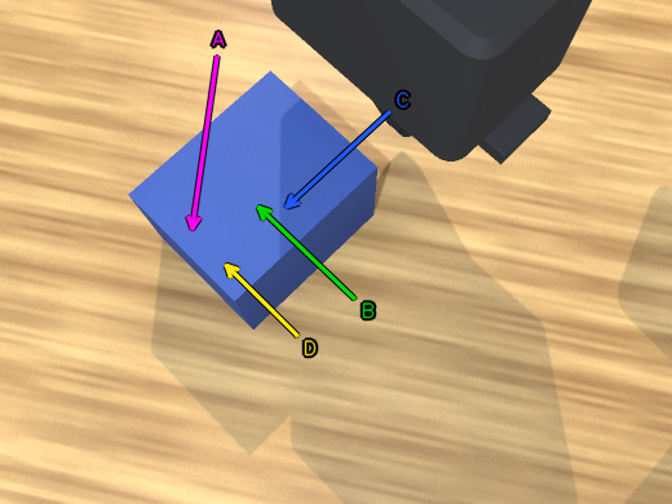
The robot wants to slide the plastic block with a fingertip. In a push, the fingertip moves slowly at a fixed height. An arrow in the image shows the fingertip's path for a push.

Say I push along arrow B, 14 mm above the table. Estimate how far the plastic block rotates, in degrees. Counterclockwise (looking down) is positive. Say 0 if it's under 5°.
0
